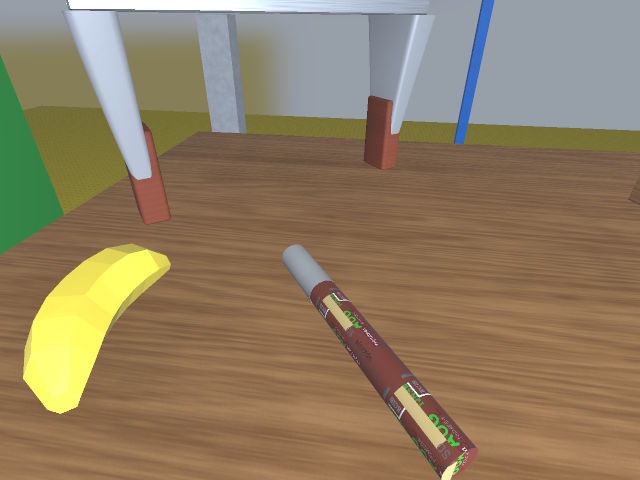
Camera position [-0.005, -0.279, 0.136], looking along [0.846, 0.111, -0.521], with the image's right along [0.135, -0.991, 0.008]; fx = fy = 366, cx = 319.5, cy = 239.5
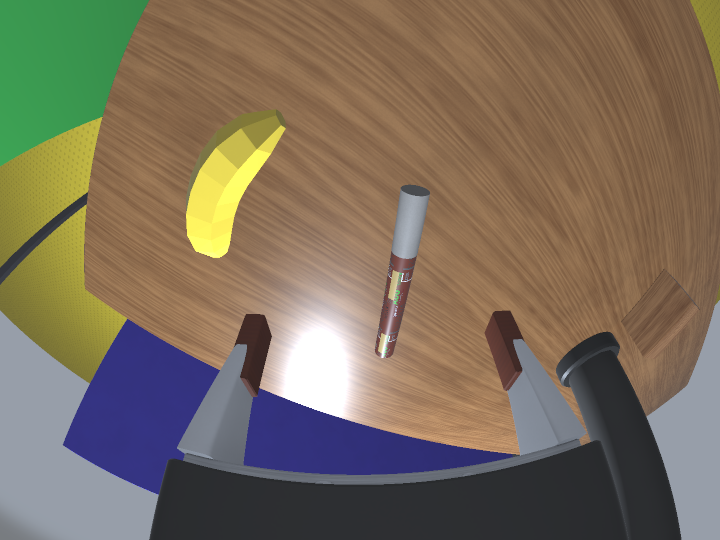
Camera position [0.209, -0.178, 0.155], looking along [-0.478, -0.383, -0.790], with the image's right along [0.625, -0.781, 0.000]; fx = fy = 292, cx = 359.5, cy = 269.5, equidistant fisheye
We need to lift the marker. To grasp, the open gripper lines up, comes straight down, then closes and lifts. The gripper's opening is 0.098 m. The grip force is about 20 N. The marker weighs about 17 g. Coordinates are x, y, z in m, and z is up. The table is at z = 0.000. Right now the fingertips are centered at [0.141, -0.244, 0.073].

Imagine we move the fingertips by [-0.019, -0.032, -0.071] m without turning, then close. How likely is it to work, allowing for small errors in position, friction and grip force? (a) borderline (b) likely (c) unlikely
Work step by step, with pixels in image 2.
Open fingertips: [320, 283] and [459, 281]
Their height above the table: 0.002 m
Way in: clear.
The fingers overlap it by 0.014 m from their tips.
Width at the pads: 0.016 m
Once gripped, the pads press on it head-on.
Weight: about 17 g
Center of mass: [397, 287], 0.001 m horizontally from the middle of where it's gripped
The pads can hold that.
Answer: b

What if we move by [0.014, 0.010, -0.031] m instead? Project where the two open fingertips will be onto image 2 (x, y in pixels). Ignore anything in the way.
[279, 253] and [479, 252]

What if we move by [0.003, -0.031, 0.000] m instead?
[331, 351] and [522, 341]

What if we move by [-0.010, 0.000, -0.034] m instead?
[274, 288] and [455, 287]

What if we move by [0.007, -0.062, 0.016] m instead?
[385, 396] and [557, 376]

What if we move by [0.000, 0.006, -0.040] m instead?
[275, 264] and [458, 262]

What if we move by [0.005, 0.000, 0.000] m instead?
[273, 320] and [496, 316]

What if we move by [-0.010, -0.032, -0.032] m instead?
[322, 316] and [486, 312]

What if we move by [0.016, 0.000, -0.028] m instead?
[297, 264] and [495, 263]
